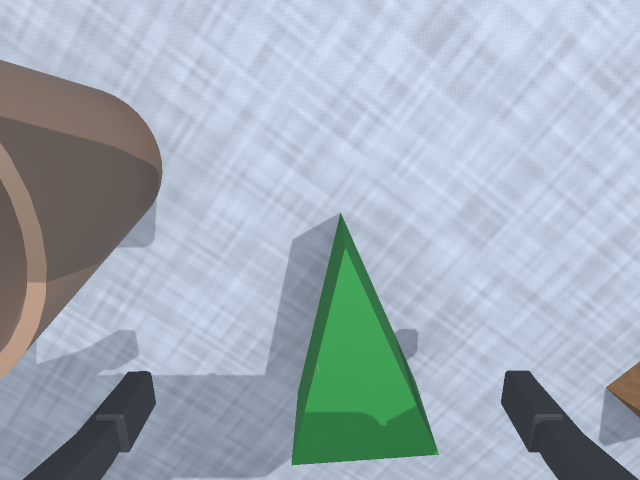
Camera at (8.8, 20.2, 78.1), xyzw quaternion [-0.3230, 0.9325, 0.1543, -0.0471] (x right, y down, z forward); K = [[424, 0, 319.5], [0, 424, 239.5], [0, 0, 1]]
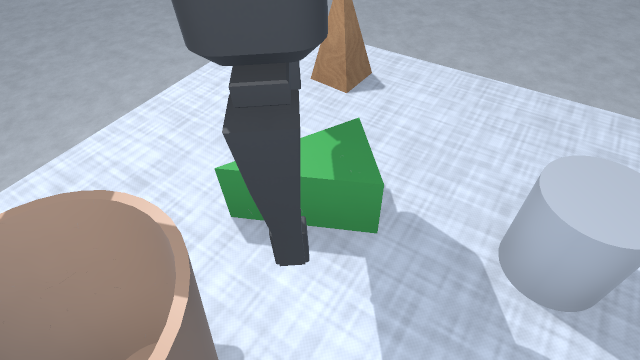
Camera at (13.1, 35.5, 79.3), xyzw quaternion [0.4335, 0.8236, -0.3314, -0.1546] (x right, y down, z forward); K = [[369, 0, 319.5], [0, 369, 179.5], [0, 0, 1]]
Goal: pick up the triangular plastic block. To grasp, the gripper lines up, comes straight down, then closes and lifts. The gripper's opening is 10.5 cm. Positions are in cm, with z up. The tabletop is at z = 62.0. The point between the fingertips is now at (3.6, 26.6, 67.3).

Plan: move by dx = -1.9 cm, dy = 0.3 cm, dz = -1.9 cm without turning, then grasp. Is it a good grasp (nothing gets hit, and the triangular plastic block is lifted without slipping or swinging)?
Yes
